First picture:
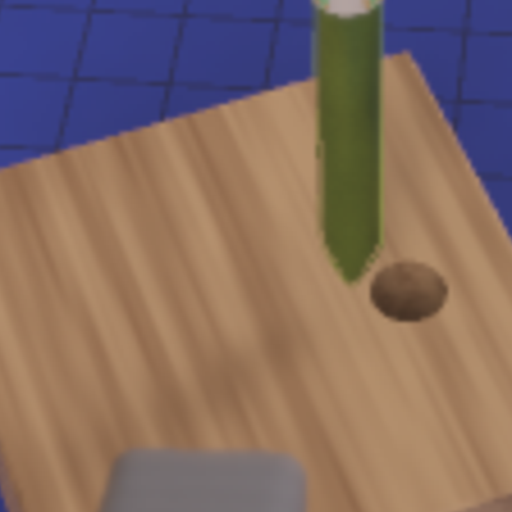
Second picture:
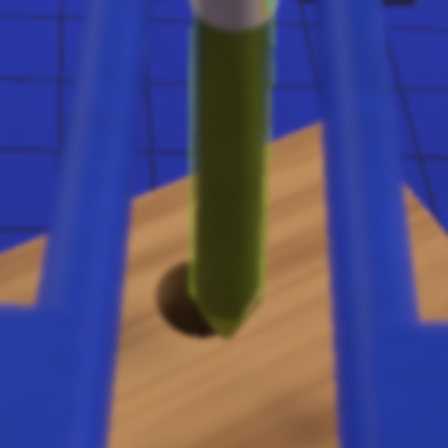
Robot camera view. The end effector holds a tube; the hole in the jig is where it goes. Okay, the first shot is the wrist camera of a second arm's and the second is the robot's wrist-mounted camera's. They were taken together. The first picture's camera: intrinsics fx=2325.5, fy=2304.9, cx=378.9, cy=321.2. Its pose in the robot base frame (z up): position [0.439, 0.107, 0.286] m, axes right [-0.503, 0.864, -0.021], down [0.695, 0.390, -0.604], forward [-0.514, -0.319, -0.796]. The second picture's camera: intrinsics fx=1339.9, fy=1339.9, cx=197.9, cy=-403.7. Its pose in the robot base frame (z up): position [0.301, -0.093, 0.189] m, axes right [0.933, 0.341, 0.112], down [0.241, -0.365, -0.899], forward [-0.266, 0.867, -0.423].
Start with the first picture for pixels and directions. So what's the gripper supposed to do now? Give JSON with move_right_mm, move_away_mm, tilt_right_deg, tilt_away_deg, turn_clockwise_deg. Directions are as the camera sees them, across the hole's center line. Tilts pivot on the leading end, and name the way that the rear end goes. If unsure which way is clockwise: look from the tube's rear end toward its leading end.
{"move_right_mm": 7.2, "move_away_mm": 1.2, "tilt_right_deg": -1, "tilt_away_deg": -6, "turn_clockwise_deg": 0}
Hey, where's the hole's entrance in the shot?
(408, 291)
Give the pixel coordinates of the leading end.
(352, 282)
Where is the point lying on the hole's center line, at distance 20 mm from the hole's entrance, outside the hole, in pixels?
(406, 192)
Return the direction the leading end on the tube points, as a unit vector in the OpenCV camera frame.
[0.00, 0.68, 0.73]
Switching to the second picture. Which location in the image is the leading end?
(226, 331)
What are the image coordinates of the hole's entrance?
(198, 298)
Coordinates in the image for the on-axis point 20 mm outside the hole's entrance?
(218, 175)
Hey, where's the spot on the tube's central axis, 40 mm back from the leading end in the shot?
(232, 58)
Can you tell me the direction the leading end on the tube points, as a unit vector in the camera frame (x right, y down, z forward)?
[-0.01, 0.91, 0.42]
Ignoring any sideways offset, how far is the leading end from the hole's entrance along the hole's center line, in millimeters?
3.9 mm
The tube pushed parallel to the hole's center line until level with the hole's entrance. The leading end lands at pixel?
(221, 354)
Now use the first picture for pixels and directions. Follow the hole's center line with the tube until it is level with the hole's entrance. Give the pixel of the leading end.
(352, 300)
